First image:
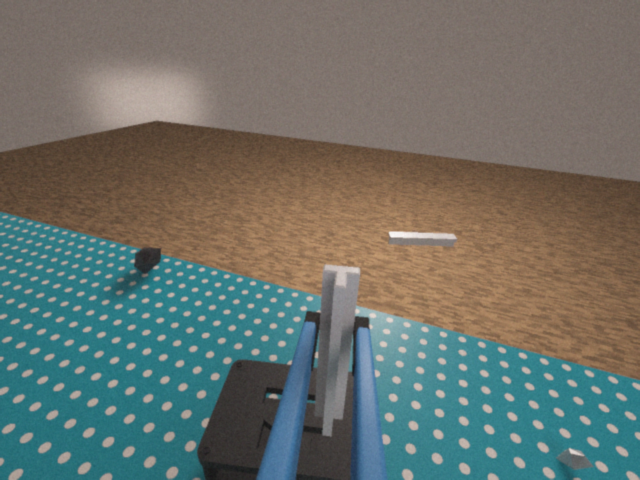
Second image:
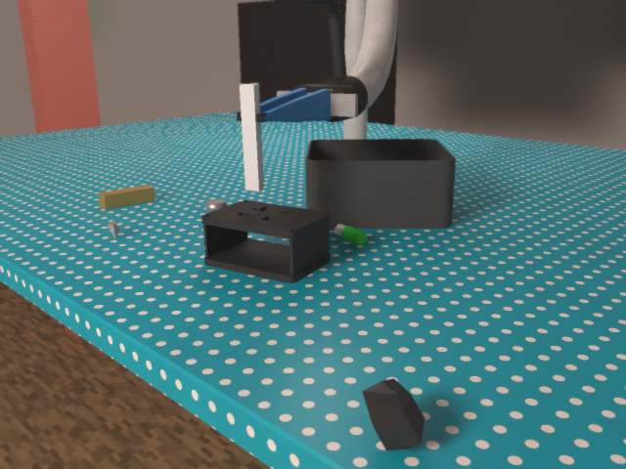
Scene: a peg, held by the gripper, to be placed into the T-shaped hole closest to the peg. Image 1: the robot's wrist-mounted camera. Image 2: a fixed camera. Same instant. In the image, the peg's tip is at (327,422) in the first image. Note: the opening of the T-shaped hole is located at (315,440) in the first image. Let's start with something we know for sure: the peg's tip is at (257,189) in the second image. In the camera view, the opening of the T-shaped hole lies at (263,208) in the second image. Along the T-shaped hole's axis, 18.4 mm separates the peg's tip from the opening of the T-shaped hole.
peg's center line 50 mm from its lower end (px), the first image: (333,358)
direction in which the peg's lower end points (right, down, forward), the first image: [-0.04, 0.88, 0.47]
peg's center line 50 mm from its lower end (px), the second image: (254,137)
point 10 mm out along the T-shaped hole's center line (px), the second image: (263,198)
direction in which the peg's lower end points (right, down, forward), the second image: [0.02, 0.95, 0.32]
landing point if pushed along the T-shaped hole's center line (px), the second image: (257,207)
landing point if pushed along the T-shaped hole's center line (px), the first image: (326,441)
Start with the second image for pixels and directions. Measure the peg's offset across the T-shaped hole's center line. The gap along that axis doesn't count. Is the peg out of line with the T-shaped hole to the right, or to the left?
left
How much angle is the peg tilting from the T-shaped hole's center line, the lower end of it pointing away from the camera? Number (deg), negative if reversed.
1
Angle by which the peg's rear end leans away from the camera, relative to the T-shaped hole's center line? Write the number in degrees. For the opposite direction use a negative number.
-1
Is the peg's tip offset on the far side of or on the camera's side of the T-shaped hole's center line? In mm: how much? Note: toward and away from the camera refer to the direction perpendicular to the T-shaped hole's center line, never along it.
far side, 4 mm
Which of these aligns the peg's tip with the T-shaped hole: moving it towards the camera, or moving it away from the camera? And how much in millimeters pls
towards, 4 mm
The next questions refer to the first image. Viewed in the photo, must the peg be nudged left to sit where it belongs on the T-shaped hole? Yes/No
Yes
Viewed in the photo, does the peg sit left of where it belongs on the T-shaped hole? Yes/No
No
